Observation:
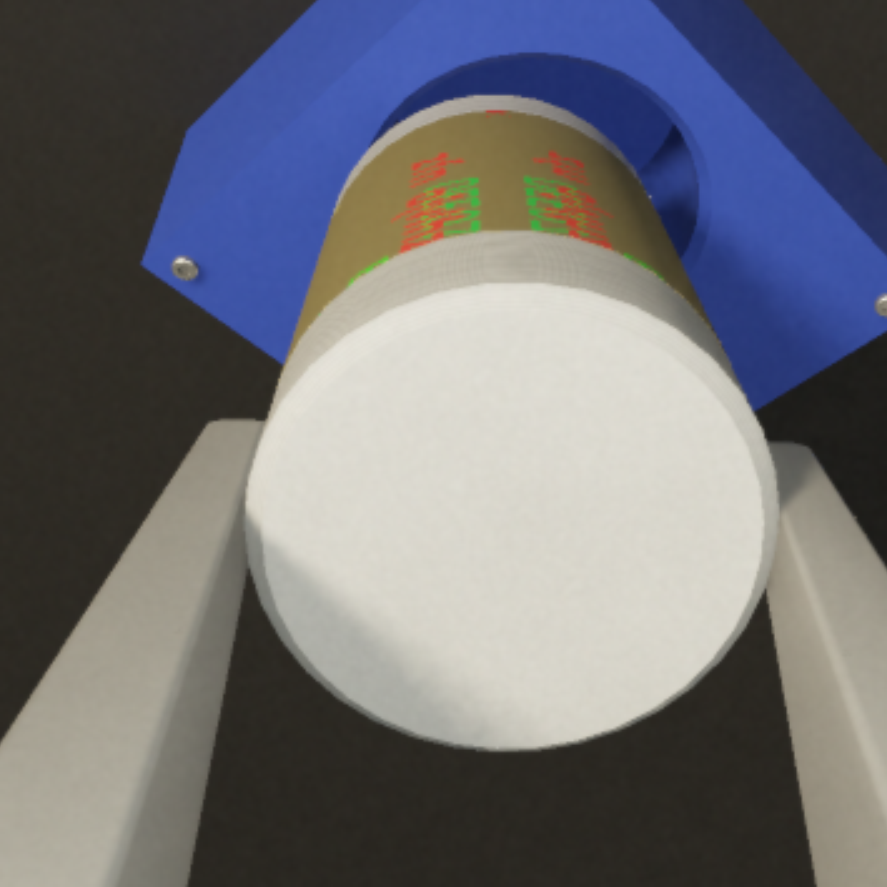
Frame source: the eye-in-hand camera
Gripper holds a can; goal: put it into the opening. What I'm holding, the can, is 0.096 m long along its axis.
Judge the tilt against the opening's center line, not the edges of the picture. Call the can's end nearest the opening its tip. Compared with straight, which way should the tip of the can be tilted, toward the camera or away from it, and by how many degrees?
Toward the camera, 19.9°
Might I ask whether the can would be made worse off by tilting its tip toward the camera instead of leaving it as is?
No
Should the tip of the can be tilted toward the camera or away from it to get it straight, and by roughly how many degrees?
Toward the camera, 19.9°
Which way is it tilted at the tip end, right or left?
left
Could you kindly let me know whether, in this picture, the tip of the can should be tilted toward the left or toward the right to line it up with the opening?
The tip should be tilted toward the right.
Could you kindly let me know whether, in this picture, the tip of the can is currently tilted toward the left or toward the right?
The tip is tilted toward the left.
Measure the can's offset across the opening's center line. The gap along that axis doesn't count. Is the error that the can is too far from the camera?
Yes
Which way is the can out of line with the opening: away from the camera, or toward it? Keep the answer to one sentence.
It is out of line away from the camera.
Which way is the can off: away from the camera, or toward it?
away
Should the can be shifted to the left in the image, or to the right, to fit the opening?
It should be shifted to the right.
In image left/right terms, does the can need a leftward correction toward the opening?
No
